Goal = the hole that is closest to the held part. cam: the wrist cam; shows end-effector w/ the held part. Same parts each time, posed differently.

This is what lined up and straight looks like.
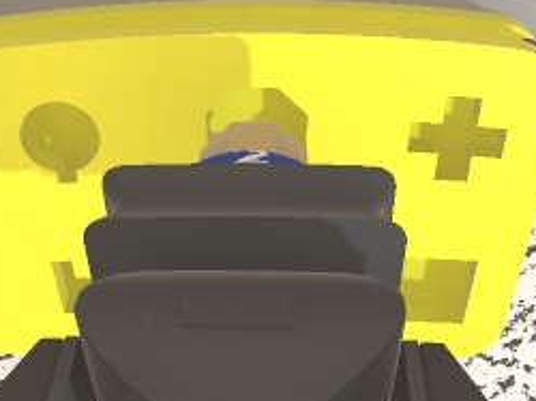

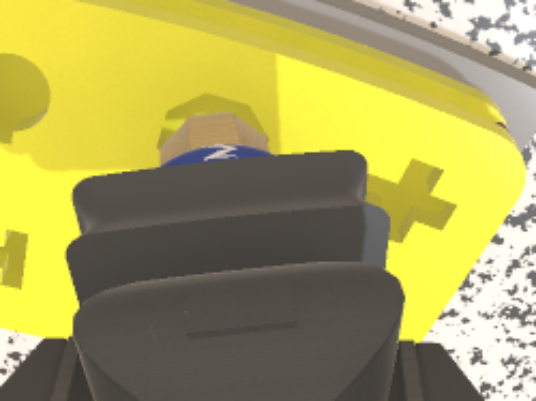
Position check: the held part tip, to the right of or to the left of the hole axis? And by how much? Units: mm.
0.1 mm right
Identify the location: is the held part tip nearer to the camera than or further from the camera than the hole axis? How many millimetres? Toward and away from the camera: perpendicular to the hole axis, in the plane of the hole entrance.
0.2 mm nearer
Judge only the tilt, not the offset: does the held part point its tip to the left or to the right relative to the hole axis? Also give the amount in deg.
8.9 deg left
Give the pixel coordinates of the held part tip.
[212, 146]
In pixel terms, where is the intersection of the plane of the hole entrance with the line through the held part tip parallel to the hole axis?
[213, 141]

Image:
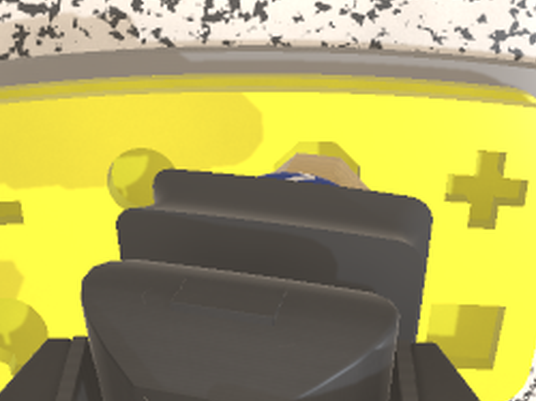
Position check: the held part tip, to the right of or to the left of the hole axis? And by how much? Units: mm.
1.3 mm right
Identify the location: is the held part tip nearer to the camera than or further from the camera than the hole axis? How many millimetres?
9.0 mm nearer
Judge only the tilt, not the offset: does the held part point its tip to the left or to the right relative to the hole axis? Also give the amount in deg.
15.1 deg right
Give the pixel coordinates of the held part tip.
[323, 190]
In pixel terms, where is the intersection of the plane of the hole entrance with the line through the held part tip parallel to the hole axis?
[317, 147]

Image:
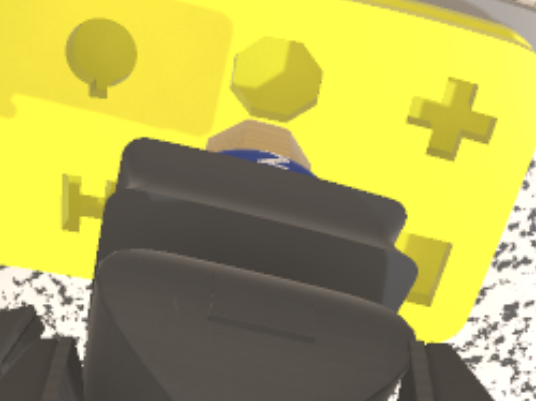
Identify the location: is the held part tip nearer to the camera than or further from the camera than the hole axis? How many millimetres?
5.6 mm further
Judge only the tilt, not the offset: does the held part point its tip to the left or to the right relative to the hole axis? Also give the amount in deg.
6.6 deg left
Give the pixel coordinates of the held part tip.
[254, 154]
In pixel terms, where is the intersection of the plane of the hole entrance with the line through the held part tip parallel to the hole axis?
[271, 101]
